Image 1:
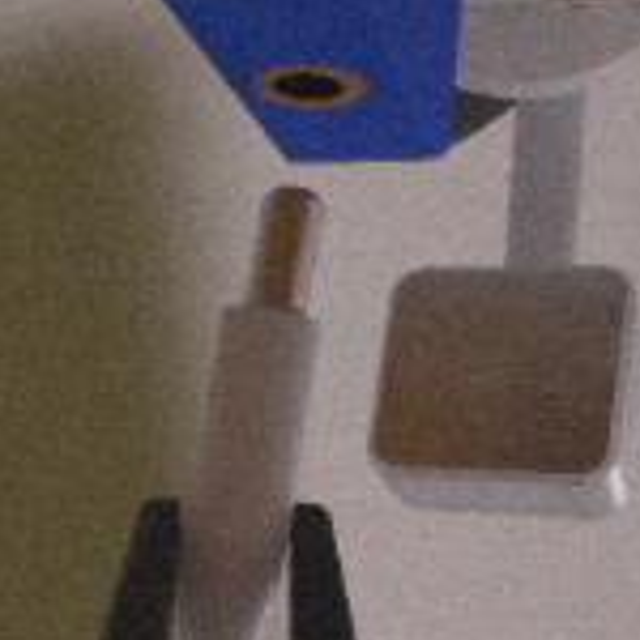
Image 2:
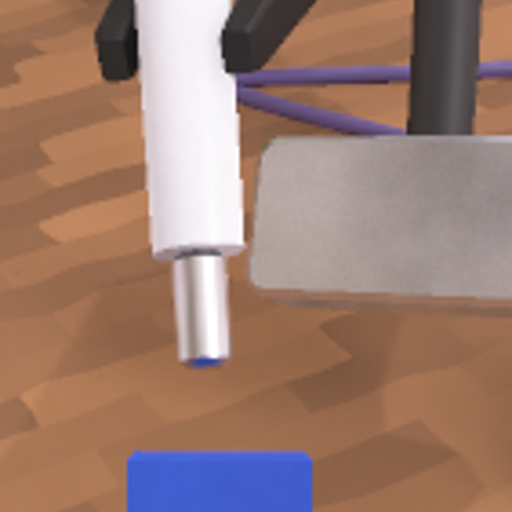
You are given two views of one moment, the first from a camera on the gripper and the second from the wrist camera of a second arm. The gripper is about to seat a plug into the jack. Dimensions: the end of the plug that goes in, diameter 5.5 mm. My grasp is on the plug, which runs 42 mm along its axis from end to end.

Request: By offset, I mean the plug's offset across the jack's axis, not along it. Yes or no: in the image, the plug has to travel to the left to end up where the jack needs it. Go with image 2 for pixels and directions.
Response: No
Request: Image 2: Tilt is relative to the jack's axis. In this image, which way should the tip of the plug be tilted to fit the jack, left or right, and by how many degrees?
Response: Left, 5 degrees
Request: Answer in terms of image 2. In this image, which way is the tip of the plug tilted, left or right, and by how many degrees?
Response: Right, 5 degrees
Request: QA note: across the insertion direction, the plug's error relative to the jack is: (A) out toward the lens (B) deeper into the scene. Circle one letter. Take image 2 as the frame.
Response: A
